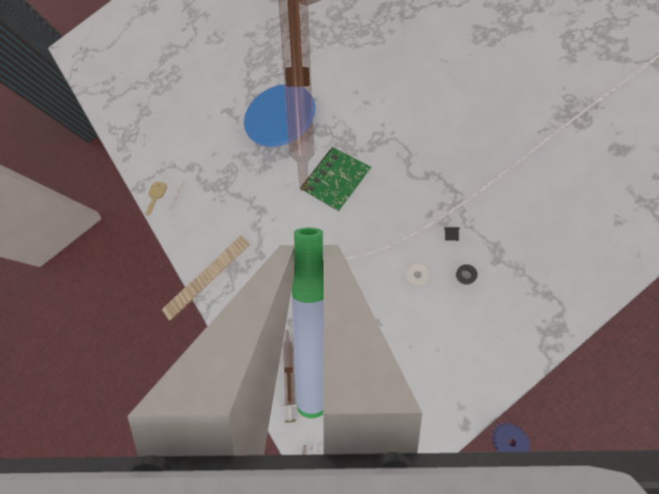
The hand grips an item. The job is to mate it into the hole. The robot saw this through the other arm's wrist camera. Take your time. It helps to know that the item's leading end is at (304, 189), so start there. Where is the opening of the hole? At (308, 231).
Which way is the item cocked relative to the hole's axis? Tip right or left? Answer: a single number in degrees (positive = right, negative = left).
2

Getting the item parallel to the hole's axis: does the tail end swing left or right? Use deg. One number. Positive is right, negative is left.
2
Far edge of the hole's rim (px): (308, 229)
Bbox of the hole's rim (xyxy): [299, 229, 317, 234]
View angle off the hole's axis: 71 deg
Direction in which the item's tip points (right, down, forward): [0.03, 0.93, 0.35]
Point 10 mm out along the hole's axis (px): (307, 210)
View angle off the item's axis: 79 deg
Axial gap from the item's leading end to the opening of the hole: 20 mm
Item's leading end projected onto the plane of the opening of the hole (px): (305, 233)
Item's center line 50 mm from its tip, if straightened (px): (300, 58)
